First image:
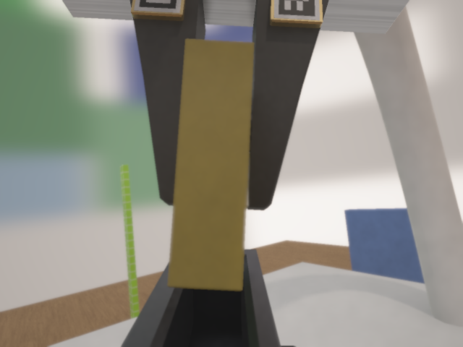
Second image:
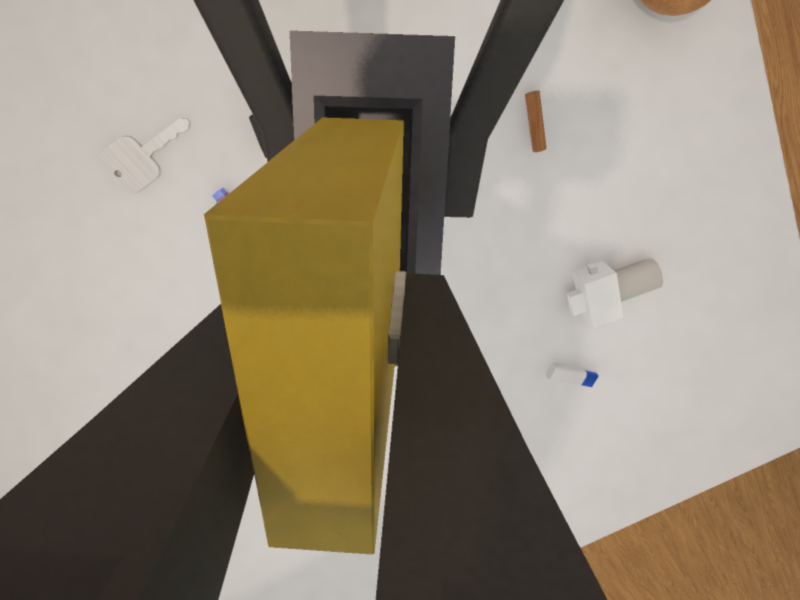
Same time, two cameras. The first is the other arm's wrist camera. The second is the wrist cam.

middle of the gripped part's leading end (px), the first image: (212, 262)
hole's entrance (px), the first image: (212, 289)
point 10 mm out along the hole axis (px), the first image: (212, 257)
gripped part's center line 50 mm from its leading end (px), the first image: (221, 101)
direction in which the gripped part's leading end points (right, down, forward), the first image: [-0.05, 0.99, -0.10]
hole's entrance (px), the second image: (367, 232)
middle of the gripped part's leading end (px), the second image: (364, 241)
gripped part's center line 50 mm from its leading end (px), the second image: (317, 393)
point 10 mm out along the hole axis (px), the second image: (364, 241)
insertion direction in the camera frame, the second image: [0.00, -0.34, 0.94]
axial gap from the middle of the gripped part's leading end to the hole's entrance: 0.83 cm
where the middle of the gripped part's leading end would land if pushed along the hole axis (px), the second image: (367, 233)
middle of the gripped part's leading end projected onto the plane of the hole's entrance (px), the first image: (212, 289)
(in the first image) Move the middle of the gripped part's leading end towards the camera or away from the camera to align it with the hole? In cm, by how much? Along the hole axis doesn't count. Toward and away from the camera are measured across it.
towards, 0.03 cm
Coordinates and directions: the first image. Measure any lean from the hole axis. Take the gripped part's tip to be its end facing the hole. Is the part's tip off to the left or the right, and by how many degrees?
The left, 4°
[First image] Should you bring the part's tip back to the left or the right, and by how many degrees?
The right, 4°
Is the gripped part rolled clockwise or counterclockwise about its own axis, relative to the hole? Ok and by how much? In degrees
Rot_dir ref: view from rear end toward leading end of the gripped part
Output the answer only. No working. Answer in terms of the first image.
0°
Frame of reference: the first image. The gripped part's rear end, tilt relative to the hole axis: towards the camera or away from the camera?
away
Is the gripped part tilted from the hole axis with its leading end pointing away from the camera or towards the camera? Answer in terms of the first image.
towards
